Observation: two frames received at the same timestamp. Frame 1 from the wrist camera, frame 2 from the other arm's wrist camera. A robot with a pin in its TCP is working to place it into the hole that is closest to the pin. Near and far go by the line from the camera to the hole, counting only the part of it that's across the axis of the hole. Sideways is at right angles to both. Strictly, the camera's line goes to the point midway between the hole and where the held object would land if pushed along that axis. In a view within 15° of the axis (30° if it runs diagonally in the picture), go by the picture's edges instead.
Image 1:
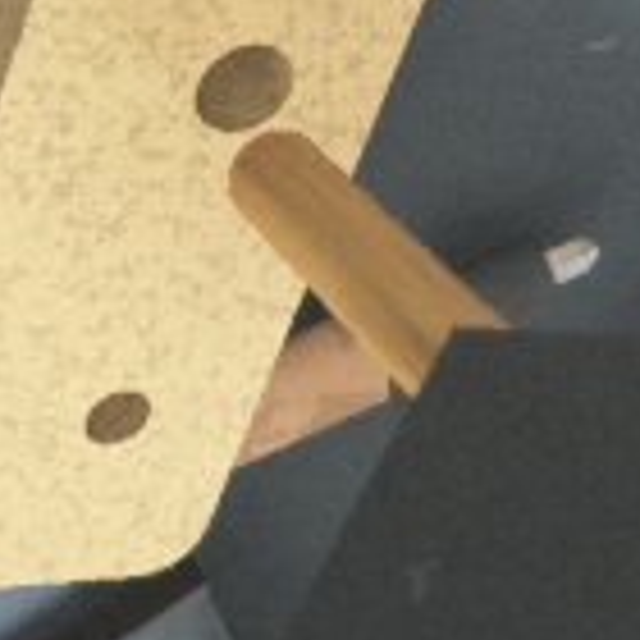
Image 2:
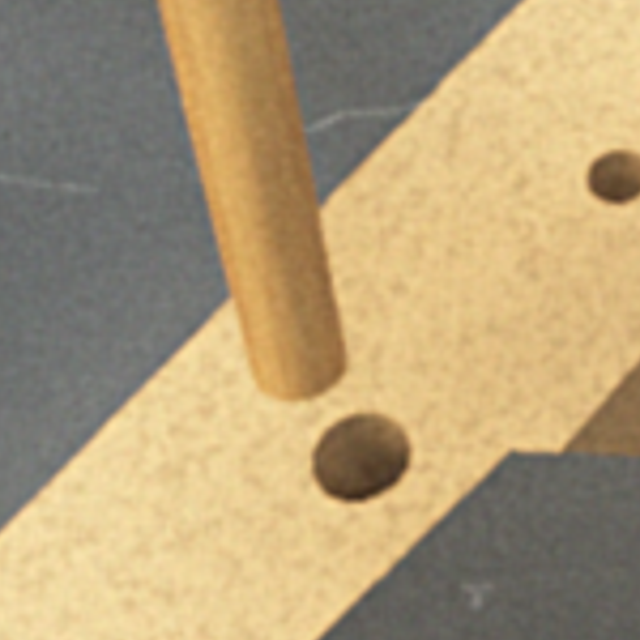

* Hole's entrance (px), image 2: x=361, y=456
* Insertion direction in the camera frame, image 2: [0.11, 0.50, 0.86]
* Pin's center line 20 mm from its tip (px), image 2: x=253, y=154
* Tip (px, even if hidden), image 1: x=271, y=172
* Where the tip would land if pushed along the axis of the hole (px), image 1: x=217, y=86
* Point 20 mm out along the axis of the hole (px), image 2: x=286, y=315
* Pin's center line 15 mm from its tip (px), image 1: x=363, y=264
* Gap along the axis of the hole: 0.0106 m

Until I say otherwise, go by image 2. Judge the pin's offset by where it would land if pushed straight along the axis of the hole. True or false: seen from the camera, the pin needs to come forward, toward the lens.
True

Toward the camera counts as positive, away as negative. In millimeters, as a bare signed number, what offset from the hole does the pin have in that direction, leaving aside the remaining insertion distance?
-2.0

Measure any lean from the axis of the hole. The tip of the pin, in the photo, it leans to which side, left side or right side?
left

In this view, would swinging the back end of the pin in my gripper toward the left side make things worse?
No
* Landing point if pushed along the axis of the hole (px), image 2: x=339, y=441
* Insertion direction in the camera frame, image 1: [-0.49, -0.47, 0.73]
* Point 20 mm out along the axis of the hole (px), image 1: x=355, y=258

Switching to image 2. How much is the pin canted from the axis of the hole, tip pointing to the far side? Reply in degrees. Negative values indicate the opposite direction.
-8.0

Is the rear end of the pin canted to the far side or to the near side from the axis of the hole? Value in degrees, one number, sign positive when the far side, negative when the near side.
8.0
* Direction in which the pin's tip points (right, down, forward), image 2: [0.01, 0.68, 0.74]
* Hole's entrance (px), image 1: x=245, y=88
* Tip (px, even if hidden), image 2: x=300, y=370

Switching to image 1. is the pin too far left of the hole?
yes

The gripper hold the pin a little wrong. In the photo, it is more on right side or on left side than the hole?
Left side

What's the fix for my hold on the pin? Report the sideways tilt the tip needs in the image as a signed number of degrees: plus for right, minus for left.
6.8°

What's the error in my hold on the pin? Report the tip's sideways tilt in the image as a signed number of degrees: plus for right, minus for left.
-6.8°
